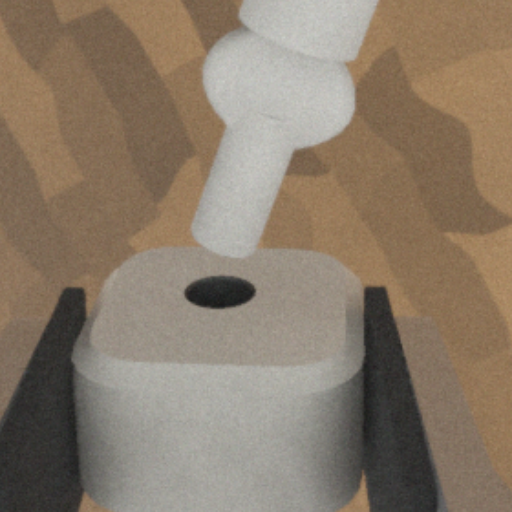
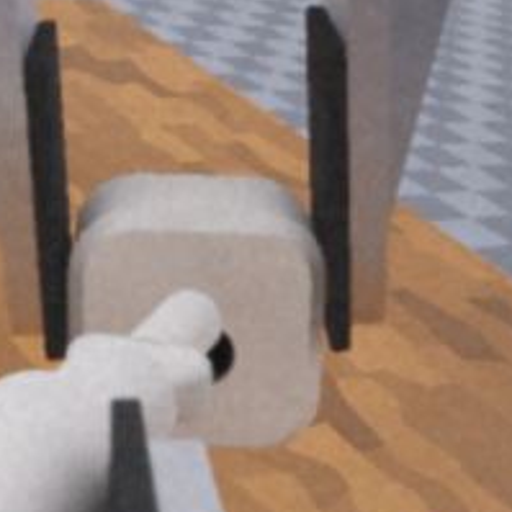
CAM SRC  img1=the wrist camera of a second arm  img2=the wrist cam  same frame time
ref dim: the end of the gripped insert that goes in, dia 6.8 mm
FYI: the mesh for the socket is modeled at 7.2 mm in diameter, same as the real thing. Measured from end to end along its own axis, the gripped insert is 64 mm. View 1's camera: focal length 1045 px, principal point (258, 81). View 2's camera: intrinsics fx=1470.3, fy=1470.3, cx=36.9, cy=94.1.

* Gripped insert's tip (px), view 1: (222, 239)
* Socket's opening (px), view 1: (220, 291)
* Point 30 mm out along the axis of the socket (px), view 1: (213, 24)
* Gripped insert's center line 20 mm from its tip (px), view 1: (289, 57)
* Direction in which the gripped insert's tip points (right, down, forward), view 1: [-0.32, 0.90, 0.29]
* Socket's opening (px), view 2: (201, 354)
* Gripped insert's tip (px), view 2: (192, 319)
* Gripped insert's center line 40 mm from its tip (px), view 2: (43, 478)
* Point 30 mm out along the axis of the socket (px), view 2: (210, 479)
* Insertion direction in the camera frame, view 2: [0.08, -0.23, 0.97]
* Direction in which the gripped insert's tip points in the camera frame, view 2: [0.41, -0.20, 0.89]
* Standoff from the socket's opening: 10.0 mm
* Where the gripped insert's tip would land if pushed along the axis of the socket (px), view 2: (190, 286)
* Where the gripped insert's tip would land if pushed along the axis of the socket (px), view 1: (224, 330)
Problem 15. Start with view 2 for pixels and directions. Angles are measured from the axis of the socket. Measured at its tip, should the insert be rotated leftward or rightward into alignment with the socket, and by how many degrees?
Leftward, 20°
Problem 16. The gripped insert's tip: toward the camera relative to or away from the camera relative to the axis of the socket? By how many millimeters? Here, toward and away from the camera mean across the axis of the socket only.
Toward, 8.5 mm
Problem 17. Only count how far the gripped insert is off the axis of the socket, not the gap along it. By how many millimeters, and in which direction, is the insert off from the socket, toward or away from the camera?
8.5 mm toward the camera
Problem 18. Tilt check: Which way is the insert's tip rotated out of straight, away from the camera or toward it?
The tip is rotated 3° away from the camera.
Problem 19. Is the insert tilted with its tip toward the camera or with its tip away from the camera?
It's tilted 3° with its tip away from the camera.
